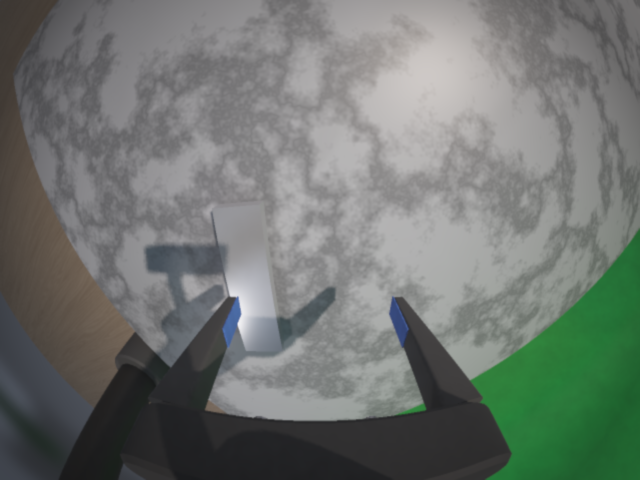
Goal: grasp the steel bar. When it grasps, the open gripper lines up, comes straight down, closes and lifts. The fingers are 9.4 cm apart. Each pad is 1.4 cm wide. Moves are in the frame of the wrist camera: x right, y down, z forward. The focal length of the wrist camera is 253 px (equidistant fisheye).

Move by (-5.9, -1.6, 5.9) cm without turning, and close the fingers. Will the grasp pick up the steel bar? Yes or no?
Yes

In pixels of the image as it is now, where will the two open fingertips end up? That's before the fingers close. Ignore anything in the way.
(198, 267) and (302, 270)

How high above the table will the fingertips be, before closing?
0.7 cm

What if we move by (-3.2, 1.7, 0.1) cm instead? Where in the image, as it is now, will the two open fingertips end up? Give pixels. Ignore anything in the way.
(198, 326) and (339, 332)

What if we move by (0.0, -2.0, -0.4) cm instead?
(236, 274) and (393, 274)
